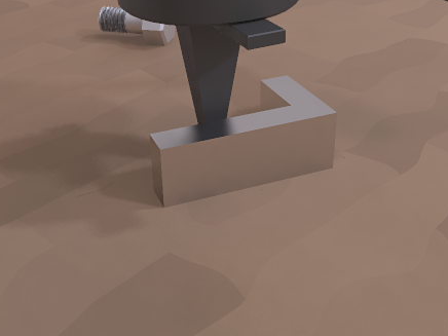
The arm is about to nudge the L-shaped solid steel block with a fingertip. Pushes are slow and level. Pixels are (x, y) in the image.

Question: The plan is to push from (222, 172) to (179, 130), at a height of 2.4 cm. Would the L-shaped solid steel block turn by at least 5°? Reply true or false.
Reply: true
